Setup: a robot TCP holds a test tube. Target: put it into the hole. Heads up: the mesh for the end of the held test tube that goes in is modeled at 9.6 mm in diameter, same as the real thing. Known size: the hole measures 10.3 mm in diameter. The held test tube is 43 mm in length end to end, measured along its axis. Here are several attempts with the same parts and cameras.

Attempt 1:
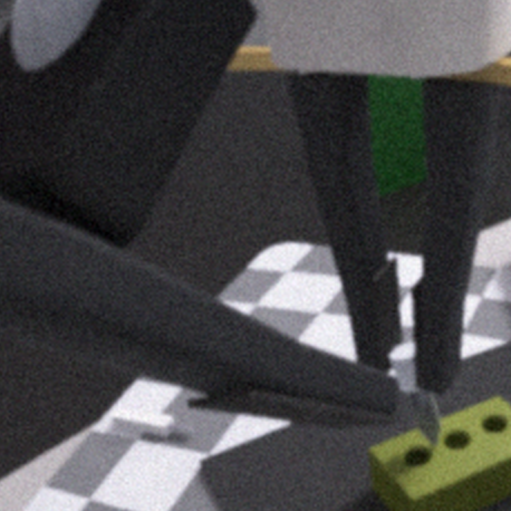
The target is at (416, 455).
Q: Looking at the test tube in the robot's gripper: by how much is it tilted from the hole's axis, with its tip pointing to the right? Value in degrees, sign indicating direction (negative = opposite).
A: 14

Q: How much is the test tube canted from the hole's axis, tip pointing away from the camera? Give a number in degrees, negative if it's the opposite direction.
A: -7

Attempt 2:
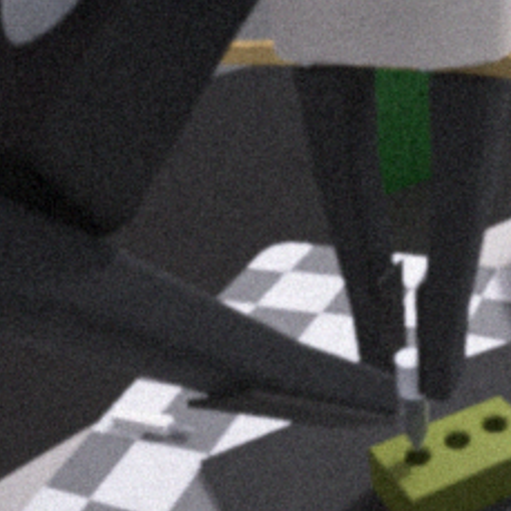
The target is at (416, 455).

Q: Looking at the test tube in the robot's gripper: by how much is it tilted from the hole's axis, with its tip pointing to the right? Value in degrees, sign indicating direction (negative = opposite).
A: 0

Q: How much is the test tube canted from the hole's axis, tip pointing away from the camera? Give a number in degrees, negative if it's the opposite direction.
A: 0

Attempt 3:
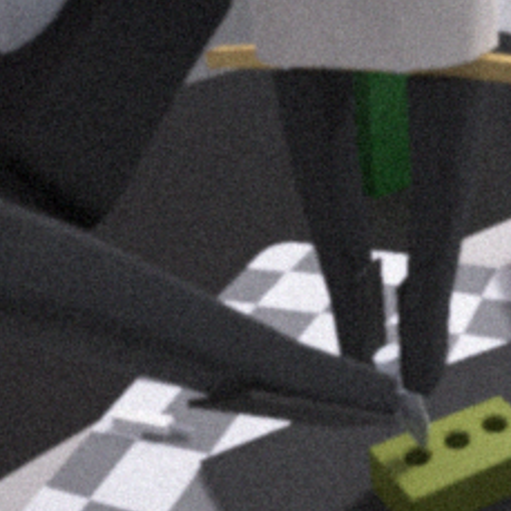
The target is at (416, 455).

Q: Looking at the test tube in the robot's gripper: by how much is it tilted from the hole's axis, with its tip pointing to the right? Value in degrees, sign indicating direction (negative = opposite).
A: 16

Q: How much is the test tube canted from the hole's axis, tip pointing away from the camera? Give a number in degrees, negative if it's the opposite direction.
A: -8
